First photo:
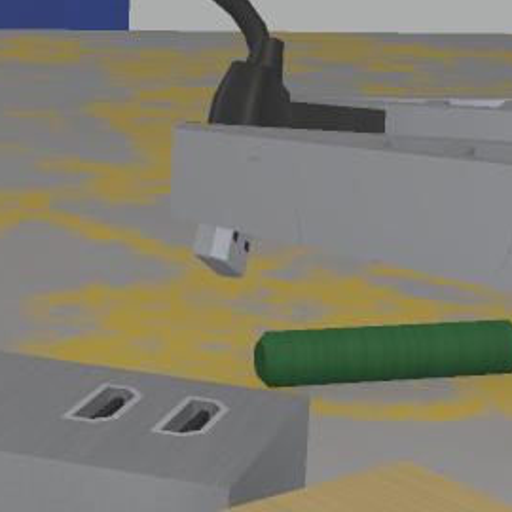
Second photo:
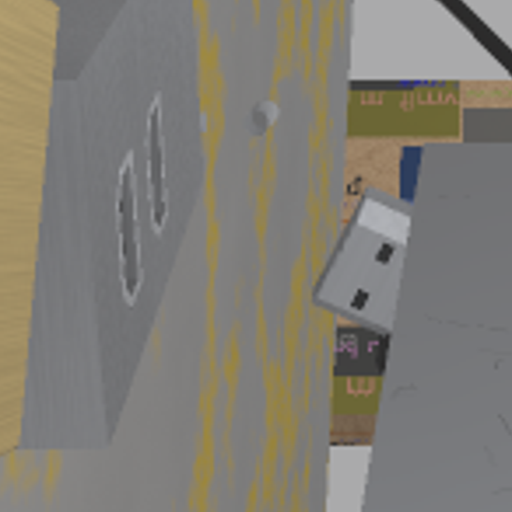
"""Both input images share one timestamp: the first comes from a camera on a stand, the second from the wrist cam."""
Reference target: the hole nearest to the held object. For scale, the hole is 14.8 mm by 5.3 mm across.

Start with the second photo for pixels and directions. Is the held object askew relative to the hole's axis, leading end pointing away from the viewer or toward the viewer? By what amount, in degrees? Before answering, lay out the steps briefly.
If it were straight, the held object would be seen about 85° from end-on
It's seen about 98° from end-on
Its rear end leans 98 - 85 = 13° away from the viewer, so its leading end points toward the viewer
Answer: 13 degrees toward
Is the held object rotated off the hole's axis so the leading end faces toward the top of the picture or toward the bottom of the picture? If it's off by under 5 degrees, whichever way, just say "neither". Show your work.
Leading end at [337, 248]
10 mm back along its center line: [423, 286]
If it were straight, that would be at [432, 248]
The difference has a component of 38.5 px toward the bottom of the picture
At about 9.93 px/mm, that's 38.5 / 9.93 = 3.9 mm
Its rear end leans asin(3.9 / 10) = 23° that way, so its leading end points toward the top of the picture
Answer: Up
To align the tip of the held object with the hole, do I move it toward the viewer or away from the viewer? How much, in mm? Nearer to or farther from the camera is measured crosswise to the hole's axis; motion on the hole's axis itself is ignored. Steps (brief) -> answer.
The second photo: leading end at [337, 248], hole at [128, 233]
The first photo: leading end at [220, 267], hole at [193, 416]
Let g be the gap along the axis, d the offset away from the second photo's camera, and s the offset downward in the second photo
s ≈ 1.4 mm
In the second photo it looks 21.7 mm out along the axis: 0.97 g + 0.23 d = 21.7
In the first photo it looks 2.8 mm across the axis (right is positive): -0.64 d + 0.77 s = 2.8
Solving: g = 23.0 mm, d = -2.7 mm
Answer: 2.7 mm away
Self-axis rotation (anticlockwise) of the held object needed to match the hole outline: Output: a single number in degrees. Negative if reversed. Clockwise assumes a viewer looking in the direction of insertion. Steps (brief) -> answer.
Across its leading end, its midline runs from [310, 300] to [365, 194]
Matched to the hole, that would run from [310, 299] to [365, 195]
So it's rolled about 1° clockwise
Answer: 1
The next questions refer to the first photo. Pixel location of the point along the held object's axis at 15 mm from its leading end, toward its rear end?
[242, 168]
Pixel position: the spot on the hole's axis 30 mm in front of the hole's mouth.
[202, 216]
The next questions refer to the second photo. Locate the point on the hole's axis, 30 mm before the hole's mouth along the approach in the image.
[405, 234]
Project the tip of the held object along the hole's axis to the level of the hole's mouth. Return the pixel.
[121, 247]
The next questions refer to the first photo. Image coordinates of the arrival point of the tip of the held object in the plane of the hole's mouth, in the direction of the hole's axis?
[212, 420]
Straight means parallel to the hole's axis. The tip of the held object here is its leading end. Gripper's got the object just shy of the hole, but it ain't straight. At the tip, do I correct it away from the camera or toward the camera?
Away
